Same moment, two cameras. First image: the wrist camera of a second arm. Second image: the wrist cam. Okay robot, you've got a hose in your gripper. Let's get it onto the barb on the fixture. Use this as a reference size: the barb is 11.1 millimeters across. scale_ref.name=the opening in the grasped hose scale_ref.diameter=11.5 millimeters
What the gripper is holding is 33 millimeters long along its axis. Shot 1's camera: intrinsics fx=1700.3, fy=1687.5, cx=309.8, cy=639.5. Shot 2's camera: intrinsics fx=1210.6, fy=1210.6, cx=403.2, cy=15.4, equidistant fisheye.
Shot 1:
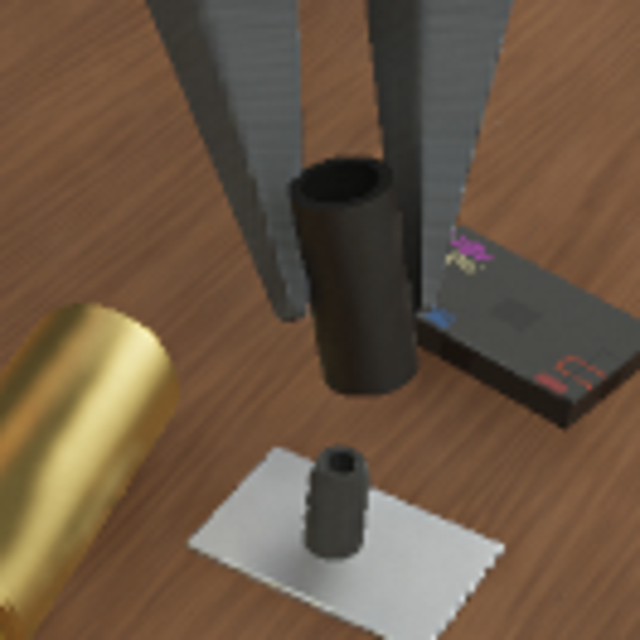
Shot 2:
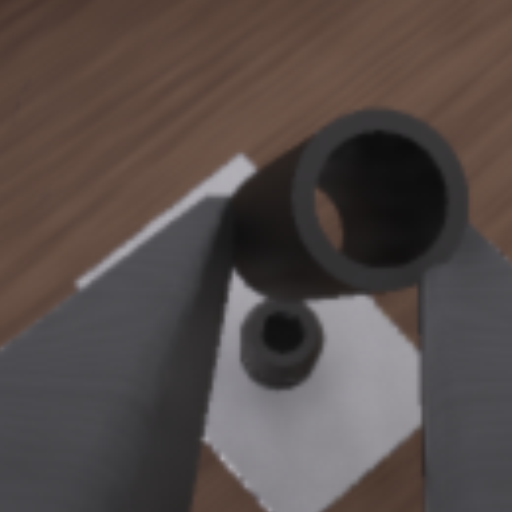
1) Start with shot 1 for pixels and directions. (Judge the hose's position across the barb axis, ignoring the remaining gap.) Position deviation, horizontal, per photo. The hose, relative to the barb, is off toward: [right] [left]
Right

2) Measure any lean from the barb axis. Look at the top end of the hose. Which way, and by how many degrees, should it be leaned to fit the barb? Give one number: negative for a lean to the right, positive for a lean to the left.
-13°

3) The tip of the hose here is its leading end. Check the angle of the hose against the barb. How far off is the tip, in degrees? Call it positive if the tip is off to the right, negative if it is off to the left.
+13°

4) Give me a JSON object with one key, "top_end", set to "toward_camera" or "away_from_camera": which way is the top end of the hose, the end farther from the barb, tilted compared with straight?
{"top_end": "away_from_camera"}

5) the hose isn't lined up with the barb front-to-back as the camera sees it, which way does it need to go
back, away from the camera

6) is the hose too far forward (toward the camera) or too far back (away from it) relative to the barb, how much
too far forward, 6 mm

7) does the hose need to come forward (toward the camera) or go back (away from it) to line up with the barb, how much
back, 6 mm
